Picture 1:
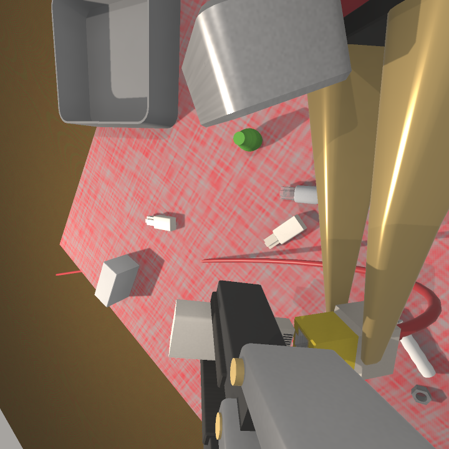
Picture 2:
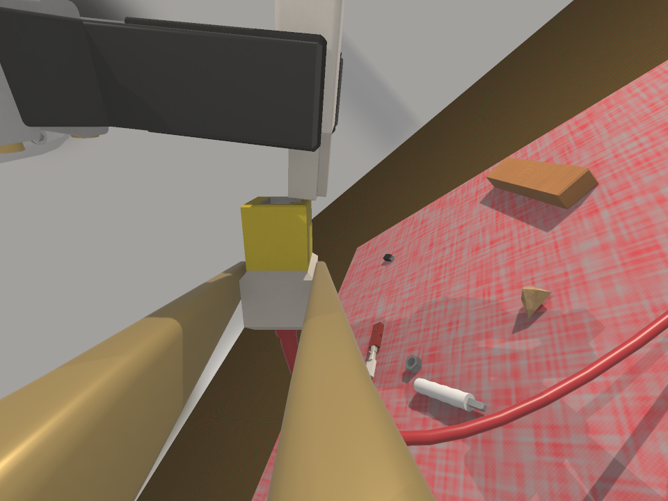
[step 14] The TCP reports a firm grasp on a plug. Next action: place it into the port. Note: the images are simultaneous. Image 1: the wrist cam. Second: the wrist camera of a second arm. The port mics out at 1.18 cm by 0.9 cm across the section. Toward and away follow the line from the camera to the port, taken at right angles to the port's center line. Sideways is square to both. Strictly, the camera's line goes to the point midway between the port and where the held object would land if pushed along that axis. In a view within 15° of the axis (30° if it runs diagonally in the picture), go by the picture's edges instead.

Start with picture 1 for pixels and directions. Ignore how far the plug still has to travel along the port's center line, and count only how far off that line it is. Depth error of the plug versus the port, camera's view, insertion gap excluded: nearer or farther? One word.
farther
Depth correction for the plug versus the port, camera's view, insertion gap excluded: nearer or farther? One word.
nearer
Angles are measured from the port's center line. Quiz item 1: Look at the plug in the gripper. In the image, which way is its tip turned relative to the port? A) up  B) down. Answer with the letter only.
B
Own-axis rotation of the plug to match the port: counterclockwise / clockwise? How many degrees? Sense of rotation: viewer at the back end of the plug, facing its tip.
2° counterclockwise
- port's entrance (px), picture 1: [302, 348]
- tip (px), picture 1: [288, 337]
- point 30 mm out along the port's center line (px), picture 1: [219, 363]
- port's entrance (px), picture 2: [279, 200]
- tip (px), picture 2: [305, 191]
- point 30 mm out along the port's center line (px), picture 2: [271, 65]
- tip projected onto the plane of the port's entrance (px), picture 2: [305, 200]
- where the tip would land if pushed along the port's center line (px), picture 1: [294, 336]
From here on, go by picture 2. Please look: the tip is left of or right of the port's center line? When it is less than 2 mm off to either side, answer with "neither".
right
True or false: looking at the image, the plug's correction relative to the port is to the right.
False
